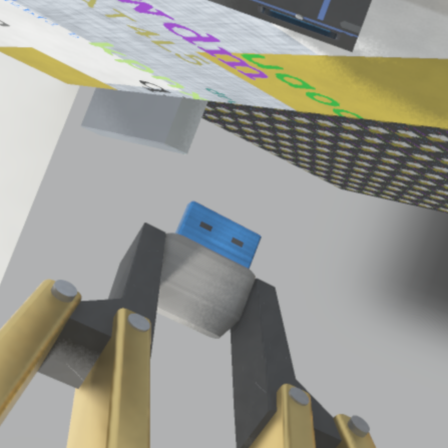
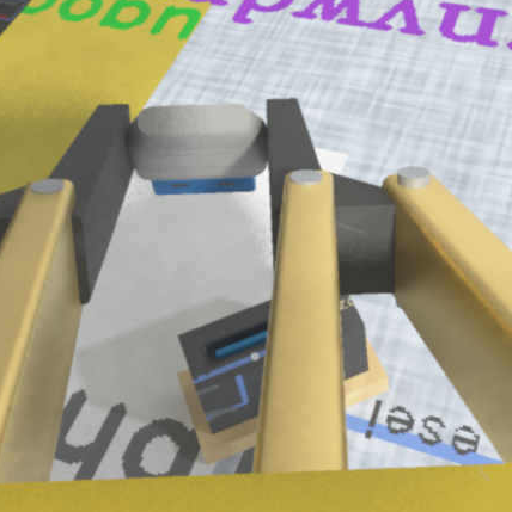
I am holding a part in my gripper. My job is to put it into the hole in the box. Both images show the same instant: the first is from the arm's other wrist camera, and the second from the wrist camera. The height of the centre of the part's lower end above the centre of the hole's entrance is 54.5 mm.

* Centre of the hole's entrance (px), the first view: [298, 22]
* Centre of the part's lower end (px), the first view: [225, 220]
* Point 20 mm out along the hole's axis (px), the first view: [271, 93]
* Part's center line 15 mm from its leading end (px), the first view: [203, 271]
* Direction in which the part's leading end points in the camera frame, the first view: [0.34, -0.86, 0.39]
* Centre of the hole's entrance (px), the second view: [247, 339]
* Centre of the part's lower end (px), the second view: [205, 183]
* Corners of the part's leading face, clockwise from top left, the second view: [154, 174], [255, 170], [256, 192], [154, 195]
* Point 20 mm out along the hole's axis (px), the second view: [235, 293]
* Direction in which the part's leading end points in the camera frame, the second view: [0.00, 0.48, 0.88]
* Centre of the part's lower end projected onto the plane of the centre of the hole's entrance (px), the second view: [242, 325]
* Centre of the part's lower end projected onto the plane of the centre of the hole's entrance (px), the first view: [298, 27]
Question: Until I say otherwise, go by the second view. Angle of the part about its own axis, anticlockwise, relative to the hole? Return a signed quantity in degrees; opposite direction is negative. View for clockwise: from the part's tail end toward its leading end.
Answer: -19
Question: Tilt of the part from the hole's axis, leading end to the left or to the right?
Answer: Left
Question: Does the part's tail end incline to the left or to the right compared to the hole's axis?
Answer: Right
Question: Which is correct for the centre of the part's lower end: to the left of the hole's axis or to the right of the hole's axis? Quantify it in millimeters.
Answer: 0 mm
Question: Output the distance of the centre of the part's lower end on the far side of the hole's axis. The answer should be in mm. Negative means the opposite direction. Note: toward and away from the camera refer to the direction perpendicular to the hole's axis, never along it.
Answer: +4
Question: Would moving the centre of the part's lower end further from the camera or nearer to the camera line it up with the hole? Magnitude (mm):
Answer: Nearer, 4 mm
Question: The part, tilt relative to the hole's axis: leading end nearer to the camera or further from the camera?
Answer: Further
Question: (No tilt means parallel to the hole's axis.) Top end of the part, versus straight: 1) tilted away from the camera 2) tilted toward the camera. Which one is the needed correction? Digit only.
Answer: 1
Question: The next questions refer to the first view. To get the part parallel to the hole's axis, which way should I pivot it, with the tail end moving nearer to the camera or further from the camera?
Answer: Further
